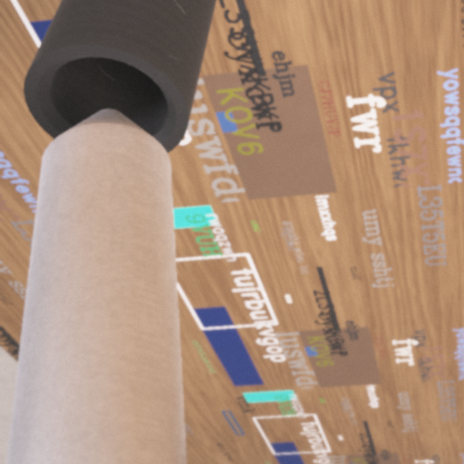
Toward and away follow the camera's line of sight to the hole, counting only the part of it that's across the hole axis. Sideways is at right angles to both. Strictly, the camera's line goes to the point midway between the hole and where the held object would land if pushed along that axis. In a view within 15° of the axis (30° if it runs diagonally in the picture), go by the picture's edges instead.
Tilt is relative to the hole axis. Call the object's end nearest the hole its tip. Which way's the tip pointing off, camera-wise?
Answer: Away from the camera.
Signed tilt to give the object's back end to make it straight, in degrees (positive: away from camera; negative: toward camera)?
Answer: +6°
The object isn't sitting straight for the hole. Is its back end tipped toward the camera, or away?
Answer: Toward
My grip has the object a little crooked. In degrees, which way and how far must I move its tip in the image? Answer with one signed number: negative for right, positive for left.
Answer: -10°
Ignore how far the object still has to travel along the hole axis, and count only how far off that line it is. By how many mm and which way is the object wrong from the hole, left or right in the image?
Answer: 1.0 mm right
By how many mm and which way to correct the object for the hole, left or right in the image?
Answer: 1.0 mm left
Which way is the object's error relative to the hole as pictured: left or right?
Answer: Right
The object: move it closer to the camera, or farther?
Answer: Farther
